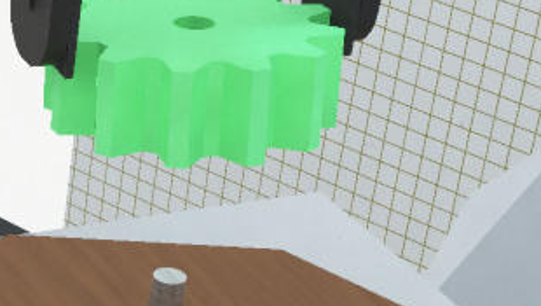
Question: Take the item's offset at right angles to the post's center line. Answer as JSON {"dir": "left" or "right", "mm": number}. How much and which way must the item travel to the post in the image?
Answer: {"dir": "right", "mm": 0.6}

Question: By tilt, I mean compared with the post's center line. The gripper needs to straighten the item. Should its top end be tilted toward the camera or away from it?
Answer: toward

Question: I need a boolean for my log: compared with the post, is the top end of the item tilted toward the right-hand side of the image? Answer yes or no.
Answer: no

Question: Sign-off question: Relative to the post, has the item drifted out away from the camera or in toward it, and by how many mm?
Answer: Out away from the camera, 1.1 mm

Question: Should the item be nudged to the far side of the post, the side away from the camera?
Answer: No

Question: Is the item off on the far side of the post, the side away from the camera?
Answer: Yes
